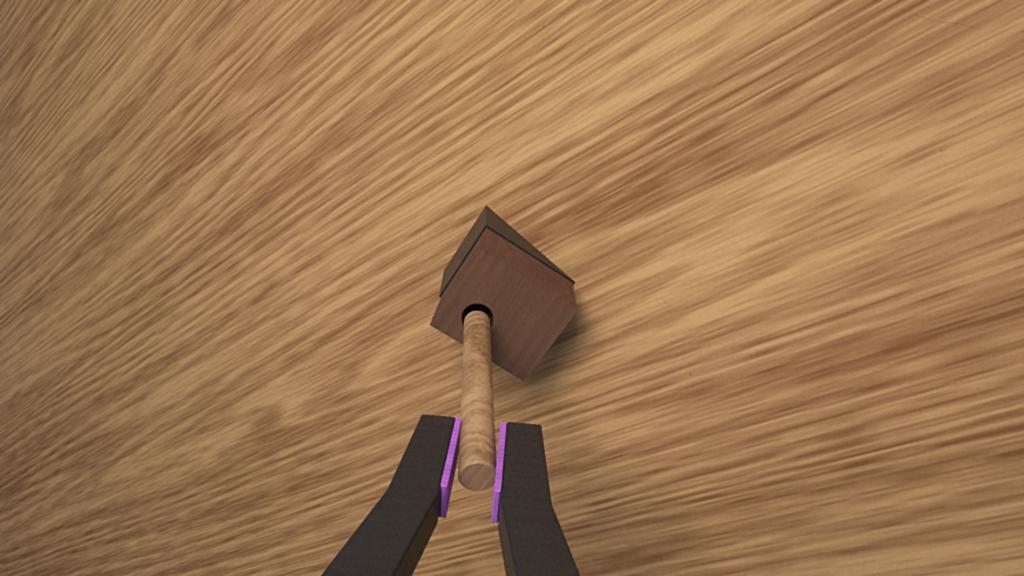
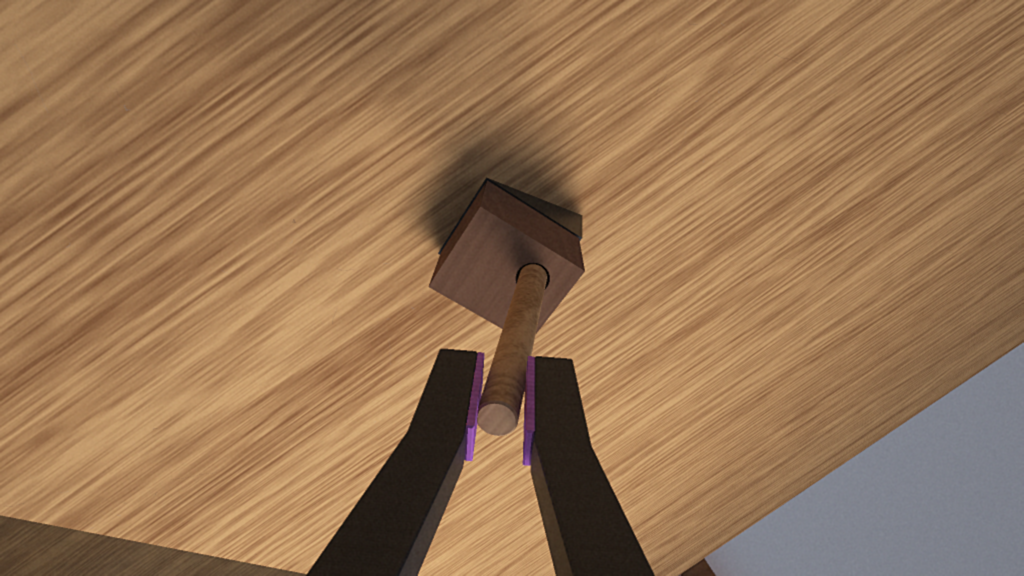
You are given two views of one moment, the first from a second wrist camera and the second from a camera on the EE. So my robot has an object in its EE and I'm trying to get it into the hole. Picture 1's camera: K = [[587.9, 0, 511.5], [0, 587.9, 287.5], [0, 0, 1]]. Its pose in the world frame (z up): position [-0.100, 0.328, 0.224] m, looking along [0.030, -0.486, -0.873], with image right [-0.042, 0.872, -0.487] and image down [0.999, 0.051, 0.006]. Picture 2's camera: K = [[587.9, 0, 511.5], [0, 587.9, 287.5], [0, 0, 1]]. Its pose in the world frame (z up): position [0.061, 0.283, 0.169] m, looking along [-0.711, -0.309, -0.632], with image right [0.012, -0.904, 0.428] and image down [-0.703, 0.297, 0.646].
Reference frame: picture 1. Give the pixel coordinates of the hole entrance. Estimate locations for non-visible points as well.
[477, 318]
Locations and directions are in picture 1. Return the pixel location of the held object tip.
[476, 321]
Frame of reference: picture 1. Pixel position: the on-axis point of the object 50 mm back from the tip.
[477, 399]
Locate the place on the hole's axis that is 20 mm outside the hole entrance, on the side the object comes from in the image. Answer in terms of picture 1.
[471, 341]
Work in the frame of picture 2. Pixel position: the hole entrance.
[532, 278]
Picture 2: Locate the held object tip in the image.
[533, 276]
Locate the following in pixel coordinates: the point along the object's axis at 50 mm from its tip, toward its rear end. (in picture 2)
[515, 346]
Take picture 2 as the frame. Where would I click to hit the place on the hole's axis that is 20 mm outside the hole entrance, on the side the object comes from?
[532, 306]
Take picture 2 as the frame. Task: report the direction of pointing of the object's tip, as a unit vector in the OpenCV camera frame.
[0.13, -0.39, 0.91]
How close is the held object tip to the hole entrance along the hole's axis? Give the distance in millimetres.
0.6 mm
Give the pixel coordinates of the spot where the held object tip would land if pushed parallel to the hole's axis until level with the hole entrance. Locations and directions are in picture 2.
[533, 275]
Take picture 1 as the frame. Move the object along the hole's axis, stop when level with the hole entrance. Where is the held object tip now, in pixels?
[477, 321]
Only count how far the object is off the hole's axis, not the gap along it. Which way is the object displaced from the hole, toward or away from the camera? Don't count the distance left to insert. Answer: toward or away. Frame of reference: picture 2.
toward
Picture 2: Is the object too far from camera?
No
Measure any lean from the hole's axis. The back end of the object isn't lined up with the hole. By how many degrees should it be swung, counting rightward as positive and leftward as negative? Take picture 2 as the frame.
+5°
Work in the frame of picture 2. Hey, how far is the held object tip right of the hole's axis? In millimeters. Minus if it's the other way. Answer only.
0.2
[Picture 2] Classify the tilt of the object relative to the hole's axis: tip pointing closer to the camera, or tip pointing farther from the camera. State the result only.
farther
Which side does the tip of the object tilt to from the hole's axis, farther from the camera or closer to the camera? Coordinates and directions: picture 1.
closer
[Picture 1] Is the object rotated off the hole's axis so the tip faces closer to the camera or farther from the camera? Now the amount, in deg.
closer, 2°
